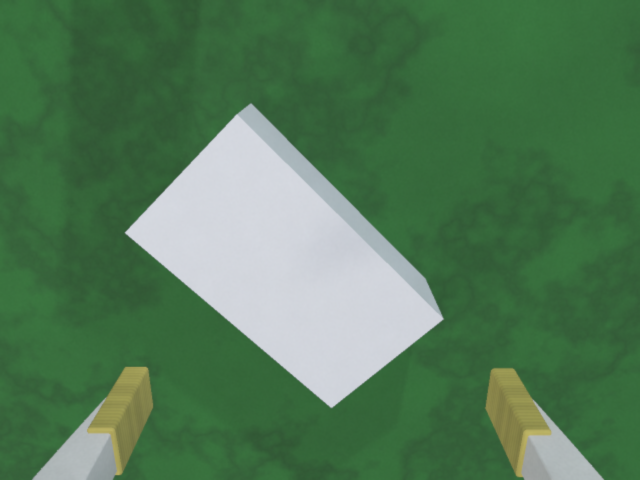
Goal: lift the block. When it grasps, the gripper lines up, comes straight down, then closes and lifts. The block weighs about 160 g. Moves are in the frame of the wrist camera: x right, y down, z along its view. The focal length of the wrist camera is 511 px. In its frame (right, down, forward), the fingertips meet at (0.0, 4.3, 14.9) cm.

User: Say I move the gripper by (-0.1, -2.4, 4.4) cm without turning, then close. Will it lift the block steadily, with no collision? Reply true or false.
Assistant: true

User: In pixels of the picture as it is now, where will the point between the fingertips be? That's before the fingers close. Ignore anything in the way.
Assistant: (317, 291)

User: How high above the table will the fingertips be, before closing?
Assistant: 1.7 cm

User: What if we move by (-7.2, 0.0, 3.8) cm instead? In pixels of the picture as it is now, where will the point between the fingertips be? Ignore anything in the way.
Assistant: (122, 358)

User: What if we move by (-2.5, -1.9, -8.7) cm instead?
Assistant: (110, 440)

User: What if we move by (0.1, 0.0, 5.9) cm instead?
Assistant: (321, 346)

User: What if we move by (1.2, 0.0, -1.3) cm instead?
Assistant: (365, 402)

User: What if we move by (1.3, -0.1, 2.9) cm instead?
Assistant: (355, 361)

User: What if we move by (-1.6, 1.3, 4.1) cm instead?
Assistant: (276, 390)
